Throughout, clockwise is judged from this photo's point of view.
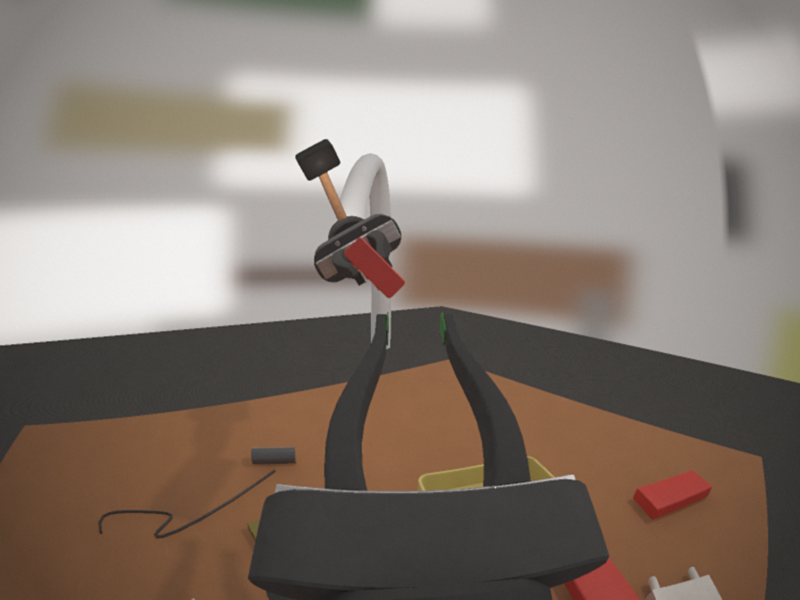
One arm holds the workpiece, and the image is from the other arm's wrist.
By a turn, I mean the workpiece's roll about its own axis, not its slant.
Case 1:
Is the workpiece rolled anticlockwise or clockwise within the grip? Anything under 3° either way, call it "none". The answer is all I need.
Anticlockwise
